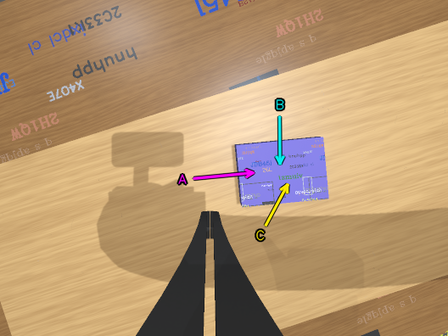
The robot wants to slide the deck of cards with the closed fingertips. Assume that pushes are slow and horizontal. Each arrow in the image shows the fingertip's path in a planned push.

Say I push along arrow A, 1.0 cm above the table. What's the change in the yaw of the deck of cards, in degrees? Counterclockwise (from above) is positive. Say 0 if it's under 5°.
0
